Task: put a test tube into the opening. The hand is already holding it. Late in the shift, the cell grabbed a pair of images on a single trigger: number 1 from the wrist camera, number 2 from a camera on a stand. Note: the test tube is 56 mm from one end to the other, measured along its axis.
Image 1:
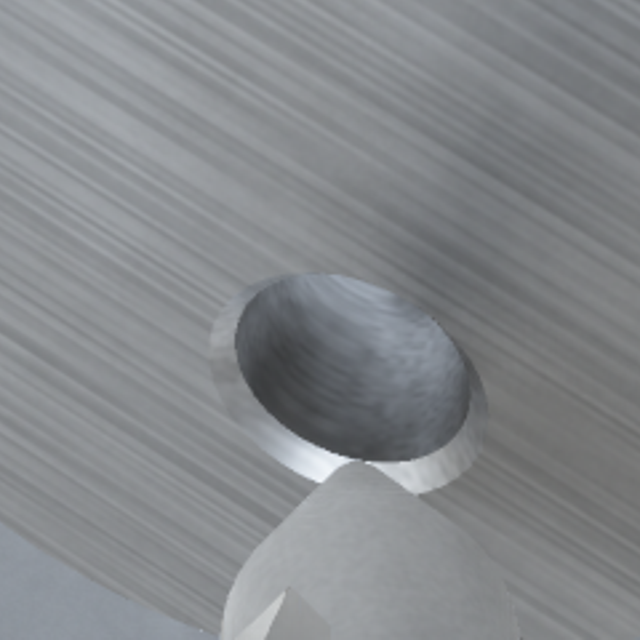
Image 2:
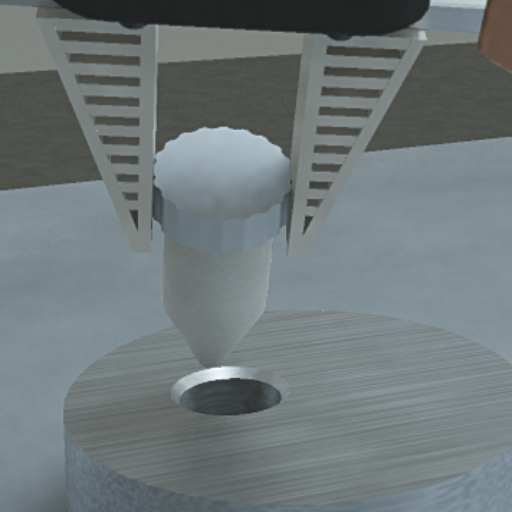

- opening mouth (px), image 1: x=344, y=387
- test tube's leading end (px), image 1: x=357, y=492
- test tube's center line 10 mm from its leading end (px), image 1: x=362, y=562
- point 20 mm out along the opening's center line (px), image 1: x=282, y=587
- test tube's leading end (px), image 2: x=210, y=358
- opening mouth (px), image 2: x=230, y=390
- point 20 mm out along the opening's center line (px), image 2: x=229, y=306
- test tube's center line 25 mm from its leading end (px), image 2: x=215, y=280
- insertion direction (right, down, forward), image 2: [-0.02, 0.97, 0.23]
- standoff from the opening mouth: 7.7 mm
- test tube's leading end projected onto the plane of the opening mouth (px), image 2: x=210, y=390
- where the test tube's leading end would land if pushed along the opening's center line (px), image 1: x=377, y=420

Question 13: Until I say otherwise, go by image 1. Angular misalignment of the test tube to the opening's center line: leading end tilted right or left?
left

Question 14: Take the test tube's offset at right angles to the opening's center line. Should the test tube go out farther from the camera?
No

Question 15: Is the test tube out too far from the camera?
Yes

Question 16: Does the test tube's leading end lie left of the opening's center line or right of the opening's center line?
right

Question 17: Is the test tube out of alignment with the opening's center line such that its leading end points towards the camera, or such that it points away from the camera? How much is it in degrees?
25.2° away

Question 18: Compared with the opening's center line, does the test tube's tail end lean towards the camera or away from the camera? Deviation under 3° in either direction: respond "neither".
towards

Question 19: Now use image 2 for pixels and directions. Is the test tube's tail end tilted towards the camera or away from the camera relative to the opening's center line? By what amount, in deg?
27.1° towards

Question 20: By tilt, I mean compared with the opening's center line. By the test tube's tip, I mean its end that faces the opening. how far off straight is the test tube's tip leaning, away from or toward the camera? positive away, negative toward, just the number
+27.1°
